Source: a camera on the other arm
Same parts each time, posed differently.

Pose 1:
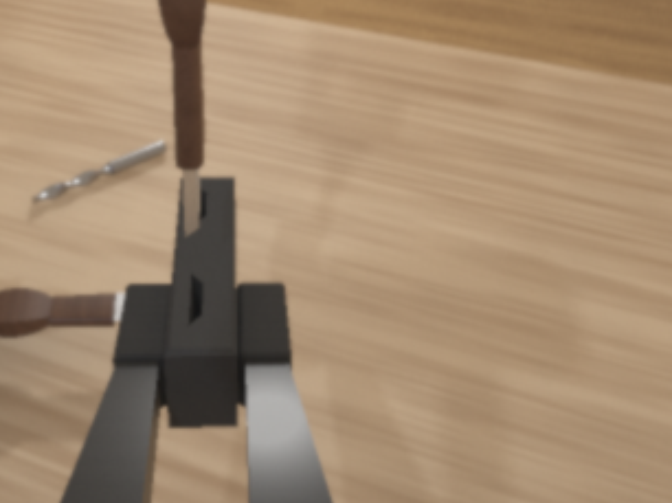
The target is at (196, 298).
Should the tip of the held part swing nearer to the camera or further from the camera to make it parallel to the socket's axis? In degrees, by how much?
0.0 deg
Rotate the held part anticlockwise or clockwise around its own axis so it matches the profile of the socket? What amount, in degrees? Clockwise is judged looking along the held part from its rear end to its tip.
0.0 deg
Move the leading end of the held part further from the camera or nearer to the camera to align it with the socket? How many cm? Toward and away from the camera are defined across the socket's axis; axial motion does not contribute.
0.0 cm
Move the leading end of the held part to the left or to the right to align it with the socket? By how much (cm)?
0.0 cm

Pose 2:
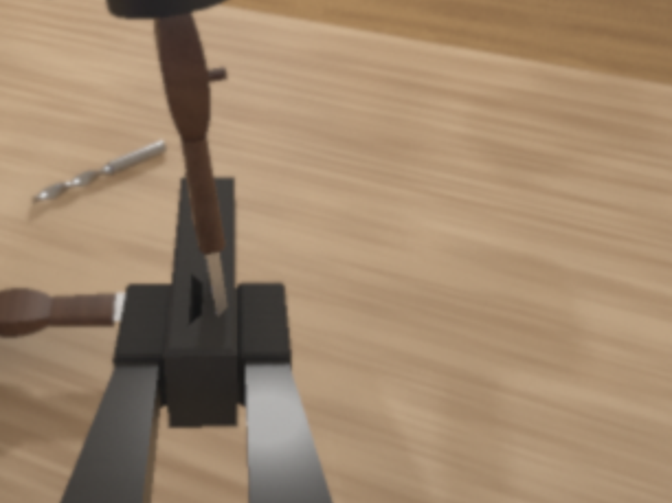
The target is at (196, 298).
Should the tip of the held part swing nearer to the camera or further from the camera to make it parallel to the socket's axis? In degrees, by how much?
Further, 4.6 deg
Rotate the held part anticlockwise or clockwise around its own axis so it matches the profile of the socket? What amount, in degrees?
Clockwise, 9.6 deg
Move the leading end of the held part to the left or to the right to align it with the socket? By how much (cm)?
Left, 0.4 cm

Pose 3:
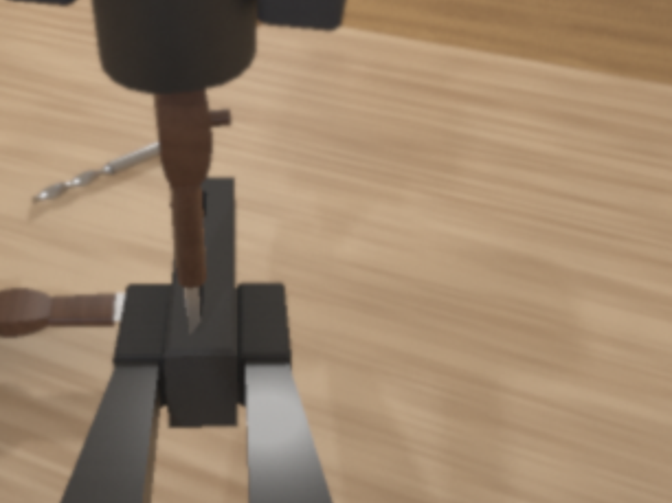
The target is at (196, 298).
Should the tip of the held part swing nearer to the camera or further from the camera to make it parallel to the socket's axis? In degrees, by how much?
Nearer, 11.5 deg
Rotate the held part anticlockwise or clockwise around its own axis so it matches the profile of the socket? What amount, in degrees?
Clockwise, 8.7 deg
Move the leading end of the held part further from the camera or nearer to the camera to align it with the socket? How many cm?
Further, 0.6 cm
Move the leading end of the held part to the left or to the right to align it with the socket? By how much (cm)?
Right, 0.1 cm

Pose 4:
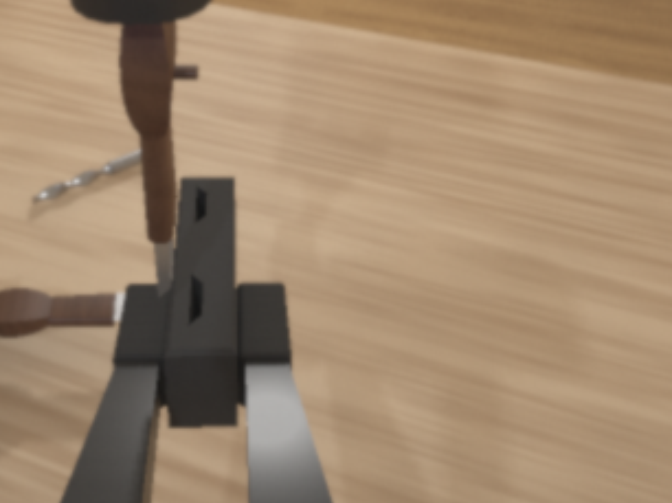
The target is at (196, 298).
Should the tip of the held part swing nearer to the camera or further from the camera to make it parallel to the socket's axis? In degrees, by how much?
Nearer, 6.2 deg
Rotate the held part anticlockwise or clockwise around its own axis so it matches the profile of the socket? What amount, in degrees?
0.0 deg
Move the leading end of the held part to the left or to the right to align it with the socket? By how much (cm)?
Right, 0.5 cm

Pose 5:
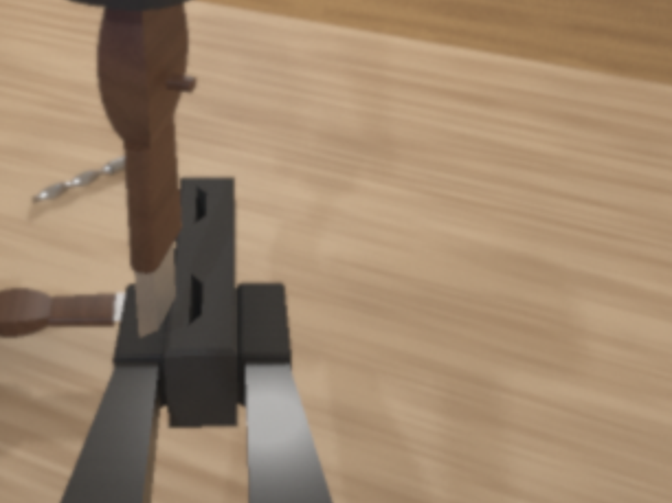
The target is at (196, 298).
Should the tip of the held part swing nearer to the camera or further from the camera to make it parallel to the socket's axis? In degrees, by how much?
0.0 deg
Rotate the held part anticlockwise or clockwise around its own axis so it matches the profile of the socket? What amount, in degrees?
Anticlockwise, 18.4 deg
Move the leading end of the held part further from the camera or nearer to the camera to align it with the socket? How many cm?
Further, 1.2 cm
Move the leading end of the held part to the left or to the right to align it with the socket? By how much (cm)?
Right, 0.6 cm

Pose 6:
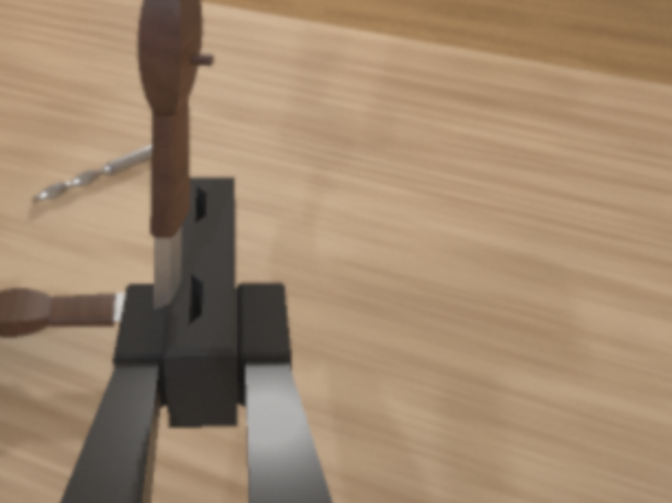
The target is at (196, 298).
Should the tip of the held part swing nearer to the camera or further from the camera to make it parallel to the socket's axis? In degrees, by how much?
Further, 12.1 deg
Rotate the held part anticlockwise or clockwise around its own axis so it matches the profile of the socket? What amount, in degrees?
Anticlockwise, 11.8 deg
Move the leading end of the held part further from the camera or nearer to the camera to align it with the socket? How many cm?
Further, 0.2 cm
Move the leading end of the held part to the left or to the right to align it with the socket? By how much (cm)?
Right, 0.4 cm

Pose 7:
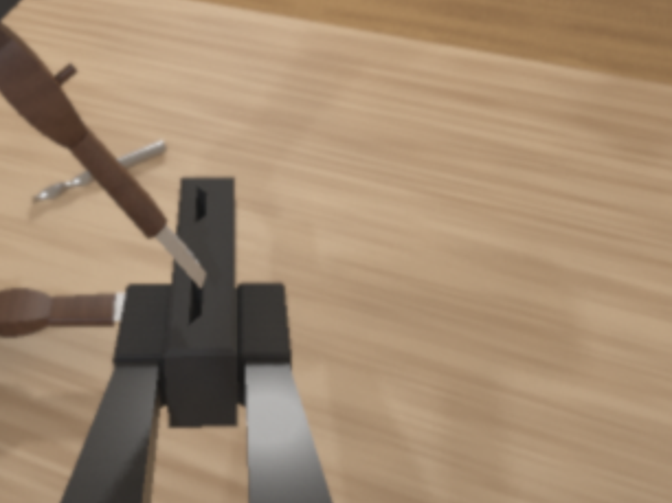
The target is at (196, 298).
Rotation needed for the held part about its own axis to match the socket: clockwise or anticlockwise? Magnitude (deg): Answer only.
Clockwise, 25.2 deg
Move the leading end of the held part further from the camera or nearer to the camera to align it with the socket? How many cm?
0.0 cm
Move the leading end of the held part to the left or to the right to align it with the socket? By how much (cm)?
0.0 cm
